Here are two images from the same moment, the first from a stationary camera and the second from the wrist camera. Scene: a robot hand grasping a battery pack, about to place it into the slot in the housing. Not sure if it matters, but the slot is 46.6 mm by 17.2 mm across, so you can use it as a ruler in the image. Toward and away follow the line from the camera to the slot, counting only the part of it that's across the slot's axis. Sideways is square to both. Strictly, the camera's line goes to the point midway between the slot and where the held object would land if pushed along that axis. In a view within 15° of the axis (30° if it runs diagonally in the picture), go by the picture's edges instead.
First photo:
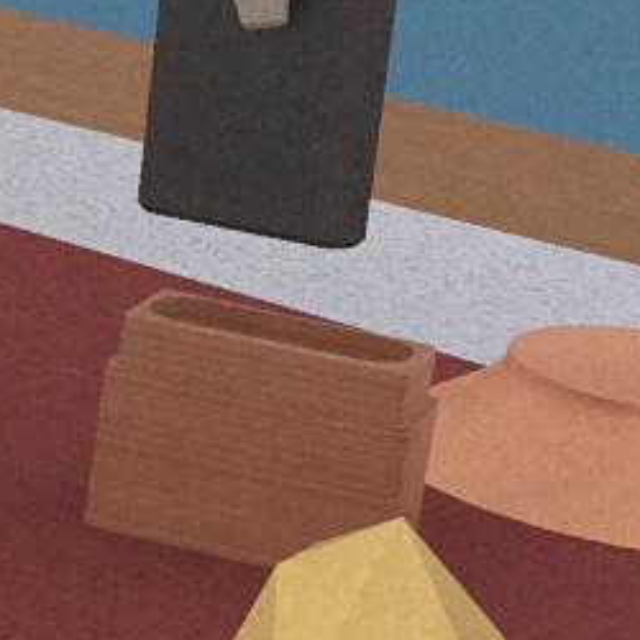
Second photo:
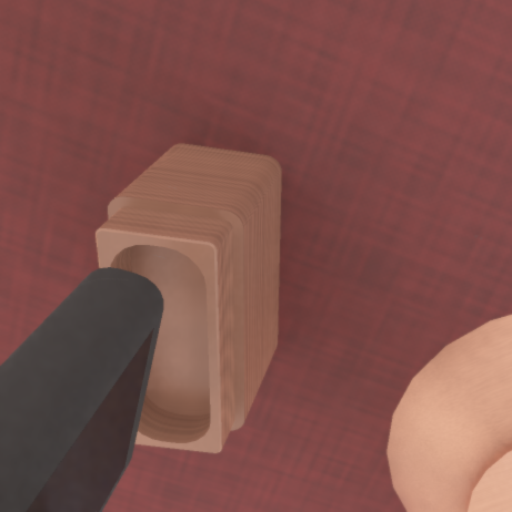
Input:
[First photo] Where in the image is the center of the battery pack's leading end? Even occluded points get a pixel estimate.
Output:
[248, 227]
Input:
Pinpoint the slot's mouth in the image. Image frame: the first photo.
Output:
[281, 329]
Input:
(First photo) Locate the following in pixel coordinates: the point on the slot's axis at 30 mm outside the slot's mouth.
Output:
[308, 157]
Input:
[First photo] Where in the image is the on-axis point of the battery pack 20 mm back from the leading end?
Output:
[262, 110]
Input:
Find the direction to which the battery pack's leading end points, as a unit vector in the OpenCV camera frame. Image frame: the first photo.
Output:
[-0.08, 0.94, 0.32]
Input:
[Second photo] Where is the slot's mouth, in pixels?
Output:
[163, 352]
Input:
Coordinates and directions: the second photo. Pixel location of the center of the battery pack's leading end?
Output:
[112, 372]
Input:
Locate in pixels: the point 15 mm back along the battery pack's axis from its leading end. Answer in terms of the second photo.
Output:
[68, 433]
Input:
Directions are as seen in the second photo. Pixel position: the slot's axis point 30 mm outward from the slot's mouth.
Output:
[86, 468]
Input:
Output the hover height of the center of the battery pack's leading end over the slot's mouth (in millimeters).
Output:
16.6
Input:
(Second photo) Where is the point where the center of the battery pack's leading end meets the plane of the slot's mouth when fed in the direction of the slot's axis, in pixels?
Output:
[153, 316]
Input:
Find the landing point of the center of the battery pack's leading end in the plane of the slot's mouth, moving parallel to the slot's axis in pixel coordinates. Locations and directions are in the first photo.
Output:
[234, 321]
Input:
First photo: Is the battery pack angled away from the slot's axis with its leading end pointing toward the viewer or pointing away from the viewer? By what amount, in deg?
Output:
3 degrees toward
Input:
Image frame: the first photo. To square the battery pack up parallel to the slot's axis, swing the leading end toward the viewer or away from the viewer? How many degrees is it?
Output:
3 degrees away
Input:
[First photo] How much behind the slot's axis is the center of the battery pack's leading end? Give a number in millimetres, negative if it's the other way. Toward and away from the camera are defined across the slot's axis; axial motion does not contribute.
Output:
0.7
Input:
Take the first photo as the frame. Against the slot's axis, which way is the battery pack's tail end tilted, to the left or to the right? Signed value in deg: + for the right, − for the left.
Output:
-2
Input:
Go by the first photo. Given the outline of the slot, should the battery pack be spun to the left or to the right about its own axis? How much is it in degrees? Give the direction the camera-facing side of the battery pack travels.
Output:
12 degrees right
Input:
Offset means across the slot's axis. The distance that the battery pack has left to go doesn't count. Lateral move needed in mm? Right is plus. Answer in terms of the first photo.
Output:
8.1 mm
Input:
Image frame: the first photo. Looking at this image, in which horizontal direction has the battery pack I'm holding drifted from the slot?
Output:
To the left.
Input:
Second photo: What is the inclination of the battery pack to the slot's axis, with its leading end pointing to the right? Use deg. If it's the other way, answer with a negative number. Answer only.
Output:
-1
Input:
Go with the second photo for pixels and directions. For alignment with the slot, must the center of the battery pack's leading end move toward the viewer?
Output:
no
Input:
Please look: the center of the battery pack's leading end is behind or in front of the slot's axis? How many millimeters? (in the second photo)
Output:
6.3 mm in front
